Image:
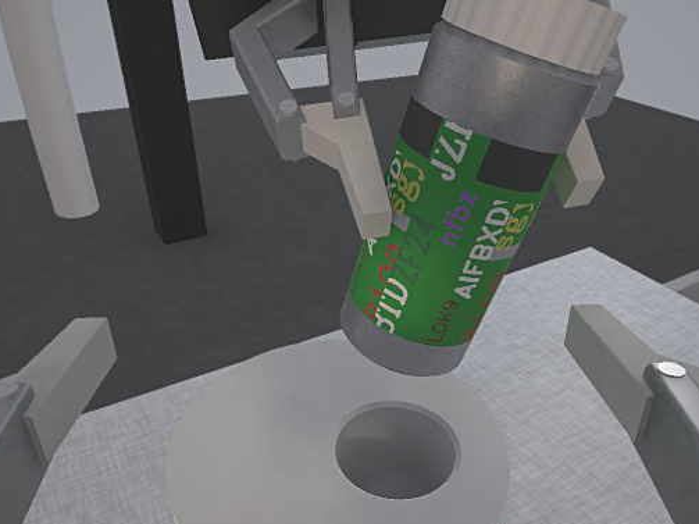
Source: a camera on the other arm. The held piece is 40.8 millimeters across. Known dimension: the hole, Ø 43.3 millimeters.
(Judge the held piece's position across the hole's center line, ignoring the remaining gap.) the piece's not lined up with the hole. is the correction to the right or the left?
to the right

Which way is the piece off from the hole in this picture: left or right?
left

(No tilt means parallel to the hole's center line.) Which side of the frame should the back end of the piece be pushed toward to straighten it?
Left

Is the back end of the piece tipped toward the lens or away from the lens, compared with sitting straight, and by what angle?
Away from the lens, 4°

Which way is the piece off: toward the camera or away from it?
Away from the camera, 5 mm.

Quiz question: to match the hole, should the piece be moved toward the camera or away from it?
Toward it

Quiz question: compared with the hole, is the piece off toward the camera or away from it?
Away from it
